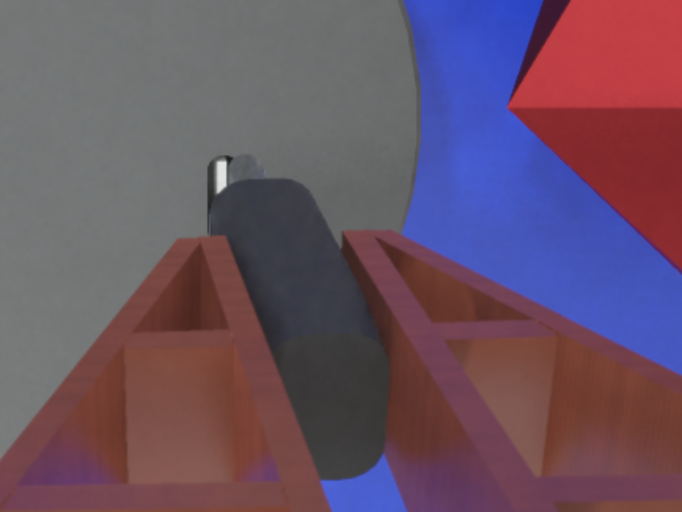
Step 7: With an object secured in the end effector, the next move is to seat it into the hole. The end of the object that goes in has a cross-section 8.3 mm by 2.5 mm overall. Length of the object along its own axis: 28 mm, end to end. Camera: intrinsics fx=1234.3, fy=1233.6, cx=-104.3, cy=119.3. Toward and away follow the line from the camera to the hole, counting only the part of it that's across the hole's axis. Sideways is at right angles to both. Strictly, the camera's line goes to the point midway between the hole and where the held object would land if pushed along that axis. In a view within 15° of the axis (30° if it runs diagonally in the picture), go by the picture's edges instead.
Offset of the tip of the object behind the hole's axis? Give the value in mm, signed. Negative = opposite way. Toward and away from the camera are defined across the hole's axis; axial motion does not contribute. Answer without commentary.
-5.0

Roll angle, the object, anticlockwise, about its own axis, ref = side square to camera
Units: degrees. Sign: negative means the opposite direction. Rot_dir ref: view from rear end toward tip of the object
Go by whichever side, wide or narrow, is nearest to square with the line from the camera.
-19

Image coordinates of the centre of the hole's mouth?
x=223, y=199

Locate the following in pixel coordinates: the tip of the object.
x=244, y=201

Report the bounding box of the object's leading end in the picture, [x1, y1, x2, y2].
[227, 153, 260, 248]

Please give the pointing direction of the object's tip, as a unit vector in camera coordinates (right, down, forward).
[0.09, -0.37, 0.92]

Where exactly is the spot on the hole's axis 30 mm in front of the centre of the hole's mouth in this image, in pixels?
x=294, y=396

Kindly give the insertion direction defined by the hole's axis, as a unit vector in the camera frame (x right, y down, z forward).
[0.09, -0.37, 0.92]

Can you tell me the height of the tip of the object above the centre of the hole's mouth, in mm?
11.3

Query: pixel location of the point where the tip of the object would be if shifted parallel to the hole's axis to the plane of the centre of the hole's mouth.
x=221, y=145

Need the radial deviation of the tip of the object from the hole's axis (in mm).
5.2
